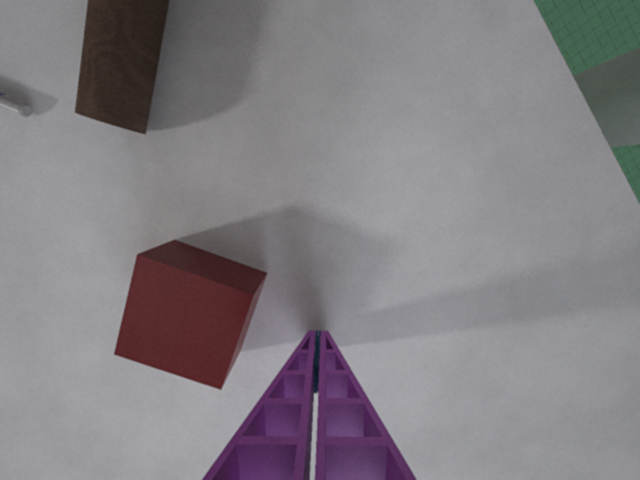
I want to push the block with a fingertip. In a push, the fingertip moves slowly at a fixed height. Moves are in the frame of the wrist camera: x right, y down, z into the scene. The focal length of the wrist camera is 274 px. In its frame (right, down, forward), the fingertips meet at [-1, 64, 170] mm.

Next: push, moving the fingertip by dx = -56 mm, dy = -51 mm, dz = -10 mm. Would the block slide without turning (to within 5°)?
No
